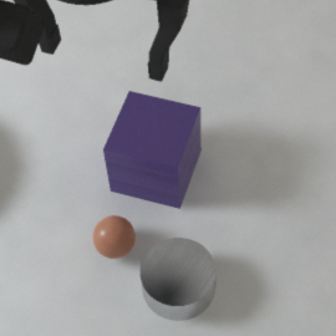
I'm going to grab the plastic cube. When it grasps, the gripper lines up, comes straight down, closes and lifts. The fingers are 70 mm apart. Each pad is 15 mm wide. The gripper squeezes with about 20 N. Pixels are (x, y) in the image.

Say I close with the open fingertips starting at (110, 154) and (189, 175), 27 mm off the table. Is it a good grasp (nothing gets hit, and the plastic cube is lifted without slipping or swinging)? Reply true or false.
true
